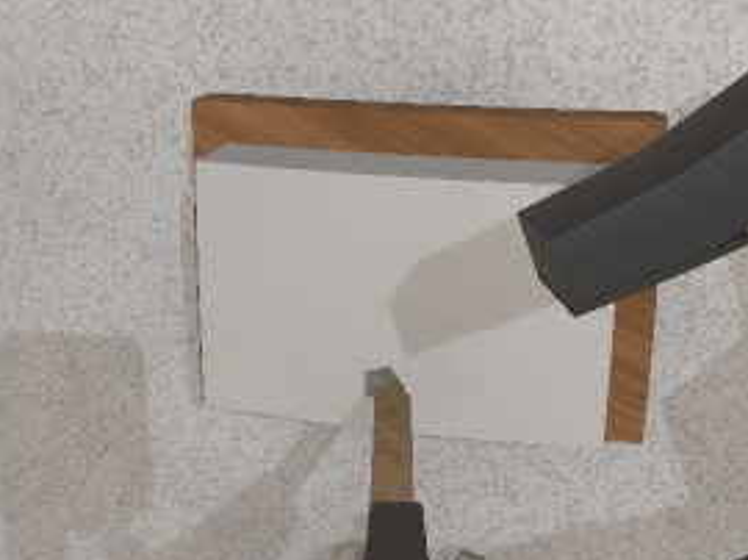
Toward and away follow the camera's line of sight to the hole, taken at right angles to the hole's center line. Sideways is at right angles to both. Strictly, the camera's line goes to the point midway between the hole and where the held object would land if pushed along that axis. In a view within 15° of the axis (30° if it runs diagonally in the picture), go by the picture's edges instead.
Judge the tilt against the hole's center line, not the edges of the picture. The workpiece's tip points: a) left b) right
a
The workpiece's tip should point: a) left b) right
b
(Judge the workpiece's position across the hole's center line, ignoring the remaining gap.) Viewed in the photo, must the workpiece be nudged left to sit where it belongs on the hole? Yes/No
Yes
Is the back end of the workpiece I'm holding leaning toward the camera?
Yes.
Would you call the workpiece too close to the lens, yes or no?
Yes
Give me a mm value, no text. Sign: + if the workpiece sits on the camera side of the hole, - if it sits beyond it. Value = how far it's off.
1.4
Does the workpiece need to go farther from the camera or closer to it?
Farther from the camera, by 1.4 mm.
